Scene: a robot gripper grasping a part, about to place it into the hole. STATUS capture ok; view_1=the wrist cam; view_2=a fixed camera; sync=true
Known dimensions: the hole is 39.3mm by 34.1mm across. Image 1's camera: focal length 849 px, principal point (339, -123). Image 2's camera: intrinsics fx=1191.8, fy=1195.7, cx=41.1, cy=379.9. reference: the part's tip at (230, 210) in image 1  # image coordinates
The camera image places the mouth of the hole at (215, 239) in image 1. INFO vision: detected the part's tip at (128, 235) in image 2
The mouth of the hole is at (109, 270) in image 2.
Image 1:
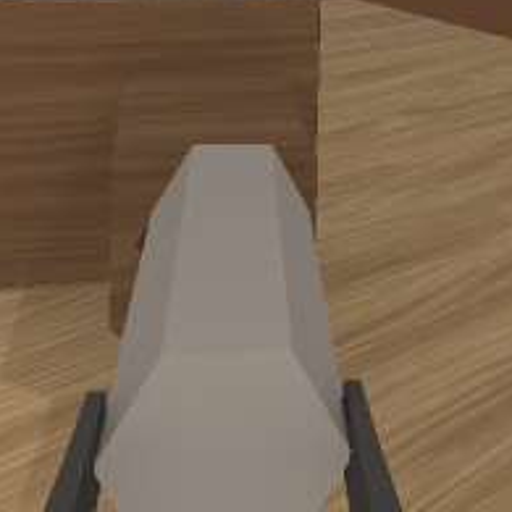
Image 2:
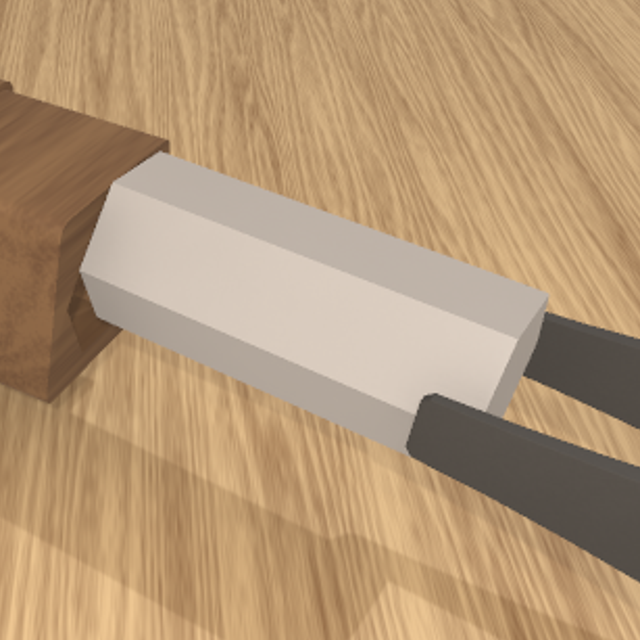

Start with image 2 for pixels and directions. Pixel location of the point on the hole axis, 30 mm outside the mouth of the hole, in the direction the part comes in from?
(232, 314)
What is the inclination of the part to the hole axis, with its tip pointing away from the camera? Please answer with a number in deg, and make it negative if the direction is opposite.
+4
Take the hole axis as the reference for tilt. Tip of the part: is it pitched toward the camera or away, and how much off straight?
Away, 4°
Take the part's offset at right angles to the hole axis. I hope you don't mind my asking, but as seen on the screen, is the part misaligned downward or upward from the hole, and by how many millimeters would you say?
Upward, 8.6 mm
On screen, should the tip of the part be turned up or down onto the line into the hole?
down
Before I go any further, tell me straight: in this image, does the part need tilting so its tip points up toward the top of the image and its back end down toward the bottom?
No
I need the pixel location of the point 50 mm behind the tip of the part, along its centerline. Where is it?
(335, 319)
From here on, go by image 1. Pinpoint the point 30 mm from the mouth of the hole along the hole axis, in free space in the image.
(223, 304)
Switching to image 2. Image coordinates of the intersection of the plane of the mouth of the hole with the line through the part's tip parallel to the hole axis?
(120, 232)
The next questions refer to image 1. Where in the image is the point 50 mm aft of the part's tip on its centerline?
(227, 325)
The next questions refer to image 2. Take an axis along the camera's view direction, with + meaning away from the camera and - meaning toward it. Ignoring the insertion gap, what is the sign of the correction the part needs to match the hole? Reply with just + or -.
+
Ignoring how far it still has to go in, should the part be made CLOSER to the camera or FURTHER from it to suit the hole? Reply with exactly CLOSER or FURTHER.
FURTHER
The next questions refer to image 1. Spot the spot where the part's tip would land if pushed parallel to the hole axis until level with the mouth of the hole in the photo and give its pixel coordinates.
(230, 207)
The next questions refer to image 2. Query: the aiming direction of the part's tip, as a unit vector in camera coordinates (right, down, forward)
[-0.81, -0.39, 0.43]
